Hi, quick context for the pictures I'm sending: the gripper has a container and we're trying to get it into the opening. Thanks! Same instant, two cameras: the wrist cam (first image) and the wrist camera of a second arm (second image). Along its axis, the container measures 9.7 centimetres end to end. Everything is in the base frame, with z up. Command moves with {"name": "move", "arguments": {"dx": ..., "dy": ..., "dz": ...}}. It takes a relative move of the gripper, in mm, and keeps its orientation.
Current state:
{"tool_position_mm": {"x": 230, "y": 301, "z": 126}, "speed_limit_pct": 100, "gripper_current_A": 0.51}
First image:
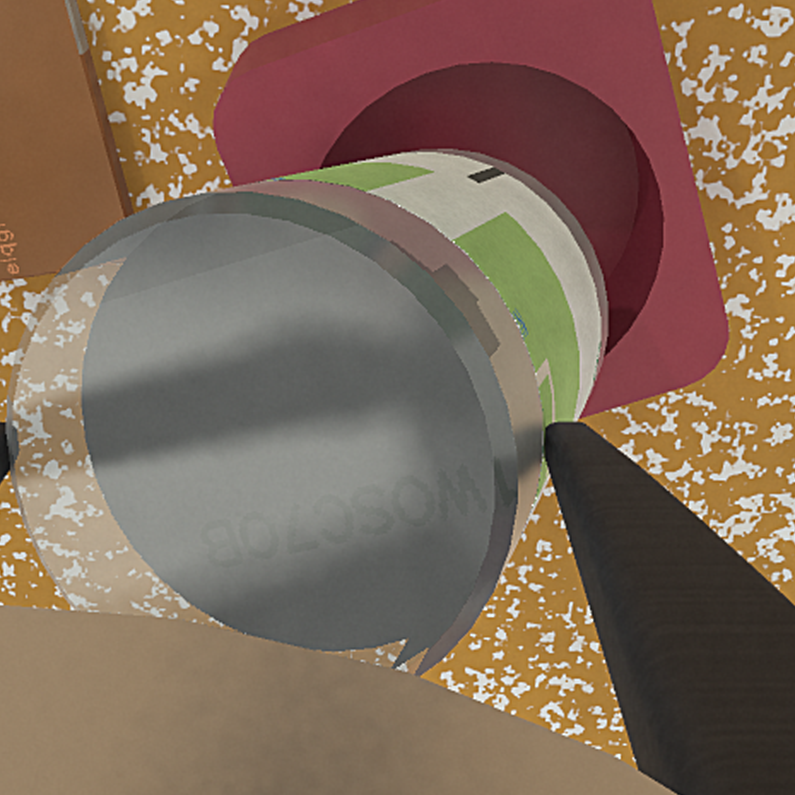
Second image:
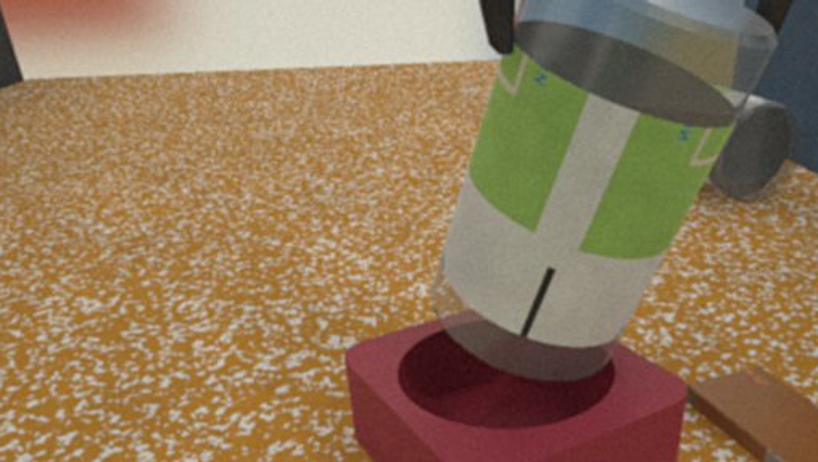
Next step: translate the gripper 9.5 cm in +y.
{"name": "move", "arguments": {"dx": 0, "dy": 95, "dz": 0}}

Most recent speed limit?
100%
